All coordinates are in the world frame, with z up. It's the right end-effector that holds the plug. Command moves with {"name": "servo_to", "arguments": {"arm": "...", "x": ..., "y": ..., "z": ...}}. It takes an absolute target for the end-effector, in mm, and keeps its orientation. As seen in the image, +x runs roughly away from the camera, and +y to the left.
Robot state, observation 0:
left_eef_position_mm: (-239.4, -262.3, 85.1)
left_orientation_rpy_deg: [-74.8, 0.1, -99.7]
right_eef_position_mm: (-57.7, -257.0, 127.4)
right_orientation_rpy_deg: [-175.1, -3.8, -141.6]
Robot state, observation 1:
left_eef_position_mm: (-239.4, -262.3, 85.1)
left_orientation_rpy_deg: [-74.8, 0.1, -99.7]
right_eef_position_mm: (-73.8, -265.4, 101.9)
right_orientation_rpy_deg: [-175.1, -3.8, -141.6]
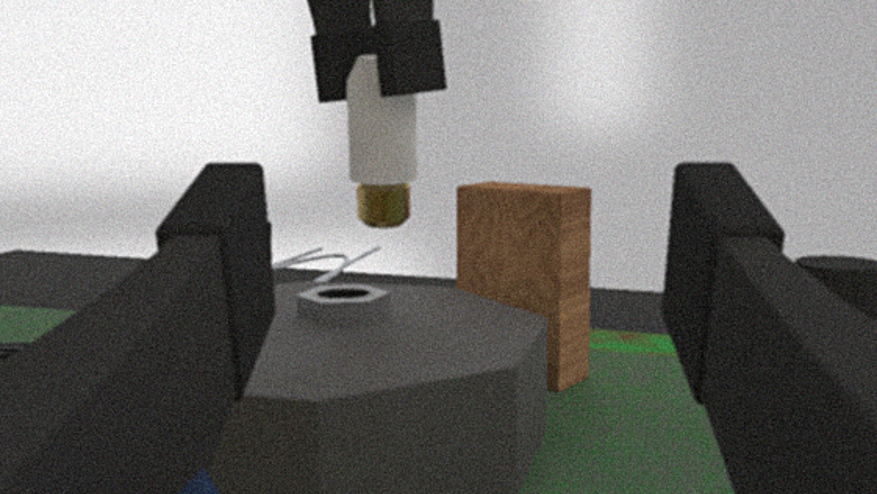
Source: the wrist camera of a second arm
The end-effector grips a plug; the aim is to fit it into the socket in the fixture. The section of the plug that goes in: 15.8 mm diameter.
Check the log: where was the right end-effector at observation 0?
(-57.7, -257.0, 127.4)

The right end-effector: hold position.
{"name": "servo_to", "arguments": {"arm": "right", "x": -73.8, "y": -265.4, "z": 101.9}}

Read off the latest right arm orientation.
[-175.1, -3.8, -141.6]
